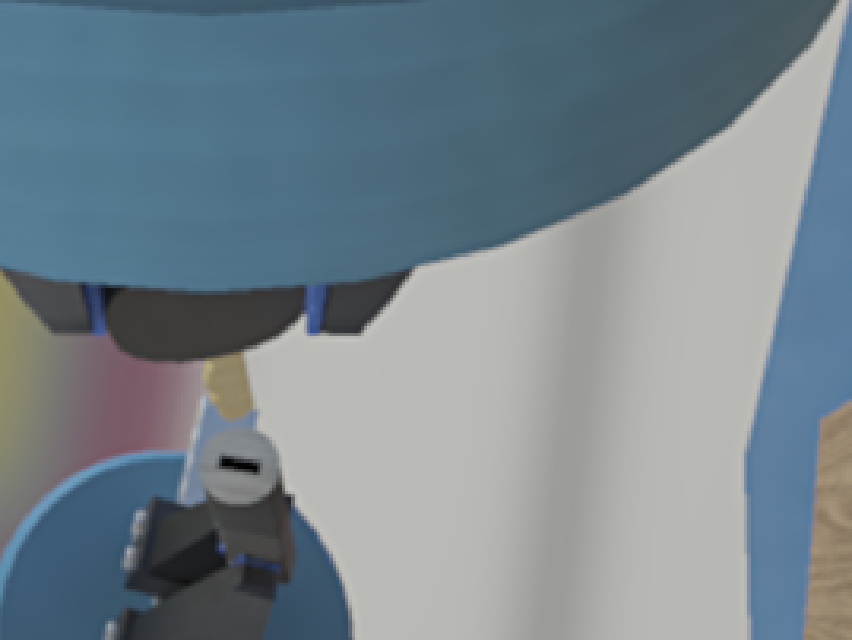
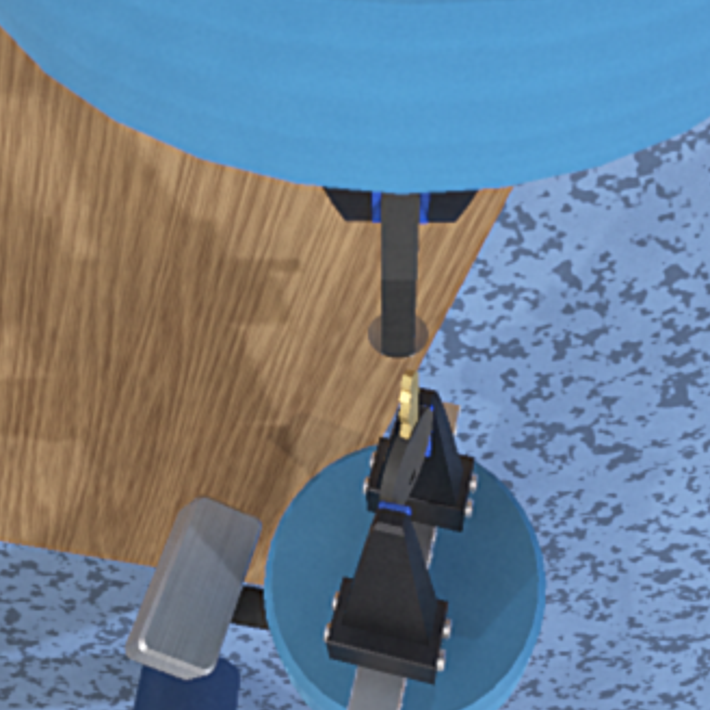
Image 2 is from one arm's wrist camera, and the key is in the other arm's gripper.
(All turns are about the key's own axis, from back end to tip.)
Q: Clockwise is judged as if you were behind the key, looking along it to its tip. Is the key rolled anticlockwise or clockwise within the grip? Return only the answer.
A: Anticlockwise
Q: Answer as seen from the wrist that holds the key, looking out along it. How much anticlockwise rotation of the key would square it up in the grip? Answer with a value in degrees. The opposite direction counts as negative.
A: -10
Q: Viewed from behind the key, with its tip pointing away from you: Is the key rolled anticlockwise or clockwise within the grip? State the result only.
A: Anticlockwise
